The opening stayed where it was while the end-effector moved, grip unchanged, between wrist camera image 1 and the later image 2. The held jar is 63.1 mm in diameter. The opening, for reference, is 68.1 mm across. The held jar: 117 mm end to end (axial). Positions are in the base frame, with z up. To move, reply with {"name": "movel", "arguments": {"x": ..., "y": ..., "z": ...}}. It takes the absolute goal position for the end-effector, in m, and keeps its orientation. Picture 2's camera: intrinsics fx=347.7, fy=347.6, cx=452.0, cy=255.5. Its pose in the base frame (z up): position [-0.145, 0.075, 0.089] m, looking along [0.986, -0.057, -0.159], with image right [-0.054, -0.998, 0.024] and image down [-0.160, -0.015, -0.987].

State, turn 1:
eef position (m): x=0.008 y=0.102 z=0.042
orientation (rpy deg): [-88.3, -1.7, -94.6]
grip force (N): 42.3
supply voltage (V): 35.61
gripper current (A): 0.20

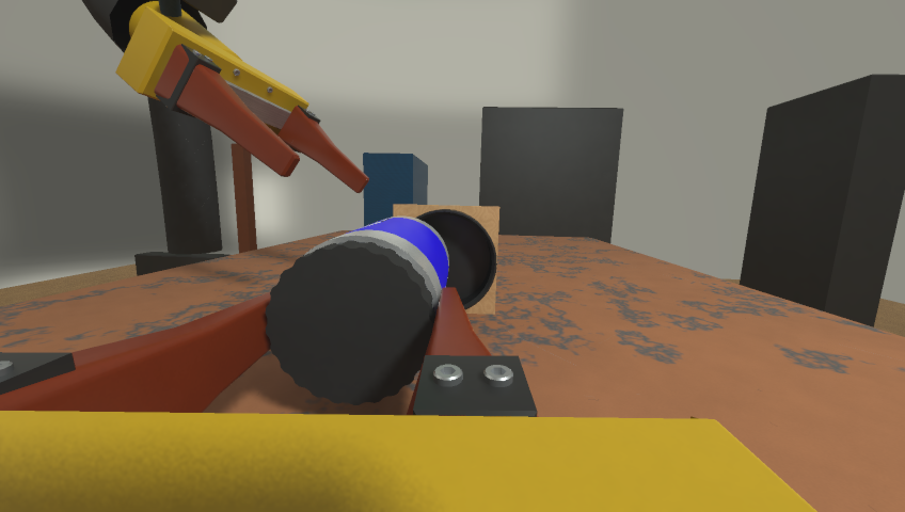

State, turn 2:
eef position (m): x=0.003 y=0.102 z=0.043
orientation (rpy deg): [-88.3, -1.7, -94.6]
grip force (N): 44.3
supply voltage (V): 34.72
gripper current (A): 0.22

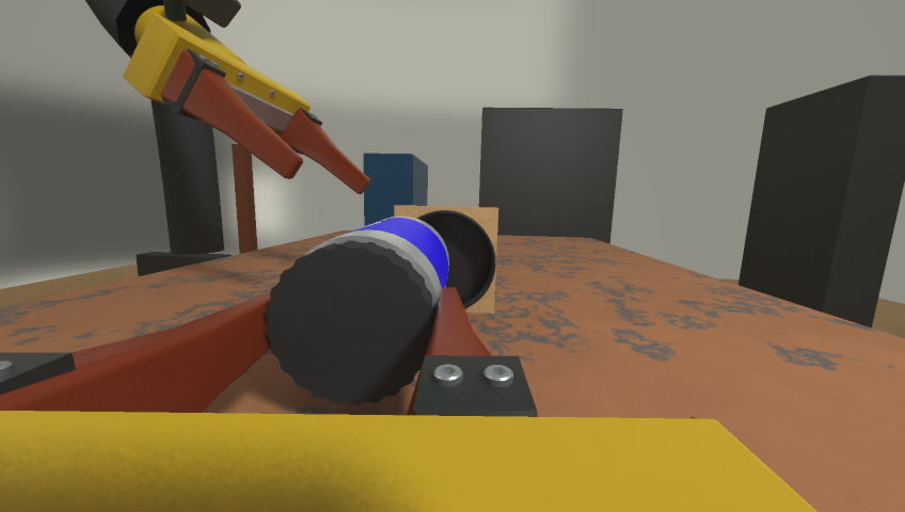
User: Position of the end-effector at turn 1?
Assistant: x=0.008 y=0.102 z=0.042
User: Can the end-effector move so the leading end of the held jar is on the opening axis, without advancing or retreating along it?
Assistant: {"name": "movel", "arguments": {"x": 0.001, "y": 0.075, "z": 0.040}}
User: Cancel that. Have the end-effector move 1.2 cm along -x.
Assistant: {"name": "movel", "arguments": {"x": -0.009, "y": 0.102, "z": 0.043}}
